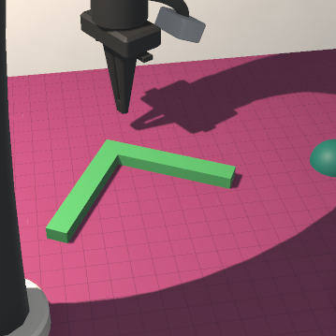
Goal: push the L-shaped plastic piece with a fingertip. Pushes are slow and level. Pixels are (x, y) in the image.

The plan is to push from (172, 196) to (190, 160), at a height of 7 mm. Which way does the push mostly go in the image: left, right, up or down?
up

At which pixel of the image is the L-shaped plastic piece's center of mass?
(128, 177)

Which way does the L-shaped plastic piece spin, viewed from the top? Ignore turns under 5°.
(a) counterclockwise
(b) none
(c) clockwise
a
